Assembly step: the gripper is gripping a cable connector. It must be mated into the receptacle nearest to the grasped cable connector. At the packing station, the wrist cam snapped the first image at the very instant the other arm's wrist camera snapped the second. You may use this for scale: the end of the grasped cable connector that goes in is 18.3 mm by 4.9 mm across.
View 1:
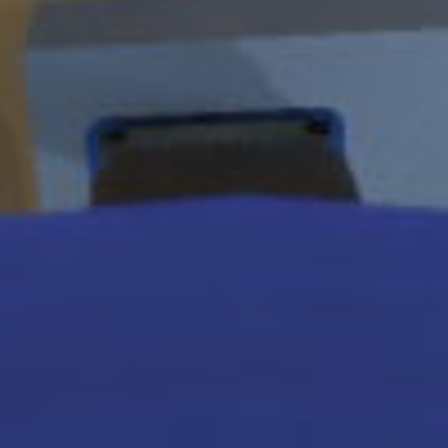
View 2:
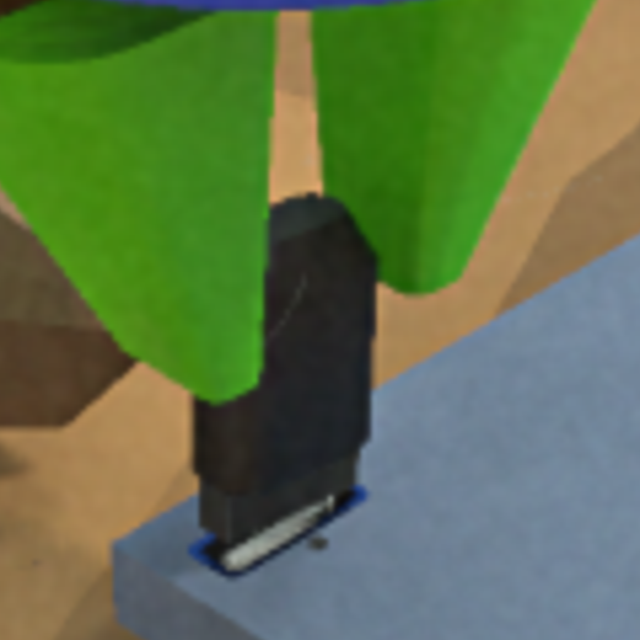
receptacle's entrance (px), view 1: [216, 154]
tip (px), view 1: [216, 165]
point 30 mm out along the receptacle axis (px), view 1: [212, 365]
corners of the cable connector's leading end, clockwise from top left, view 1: [99, 142], [330, 132], [329, 187], [102, 198]
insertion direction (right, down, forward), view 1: [-0.04, -0.42, 0.91]
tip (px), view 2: [279, 506]
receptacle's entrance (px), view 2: [279, 522]
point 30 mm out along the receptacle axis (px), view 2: [274, 279]
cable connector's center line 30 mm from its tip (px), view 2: [287, 248]
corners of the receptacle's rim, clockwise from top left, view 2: [195, 550], [325, 473], [362, 494], [232, 573]
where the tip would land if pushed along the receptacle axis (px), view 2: [279, 522]
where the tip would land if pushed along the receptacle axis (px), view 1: [216, 153]
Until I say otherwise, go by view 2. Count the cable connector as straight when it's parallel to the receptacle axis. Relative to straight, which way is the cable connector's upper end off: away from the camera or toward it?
Its upper end is off away from the camera.
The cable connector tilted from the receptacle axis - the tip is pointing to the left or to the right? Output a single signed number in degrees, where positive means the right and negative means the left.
-3
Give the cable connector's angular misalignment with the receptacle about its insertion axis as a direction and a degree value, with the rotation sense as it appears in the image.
clockwise 3 deg
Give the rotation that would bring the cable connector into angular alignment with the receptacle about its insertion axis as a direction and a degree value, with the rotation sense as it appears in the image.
anticlockwise 3 deg
